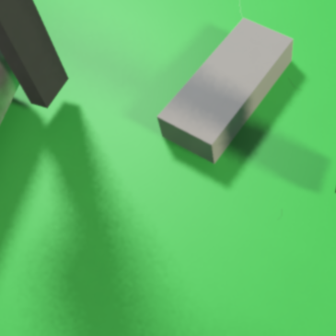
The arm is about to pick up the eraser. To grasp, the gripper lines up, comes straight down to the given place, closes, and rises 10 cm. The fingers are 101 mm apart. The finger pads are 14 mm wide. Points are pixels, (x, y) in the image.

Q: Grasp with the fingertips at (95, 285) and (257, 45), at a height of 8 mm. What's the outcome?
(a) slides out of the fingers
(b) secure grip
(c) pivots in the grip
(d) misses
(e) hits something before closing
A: e
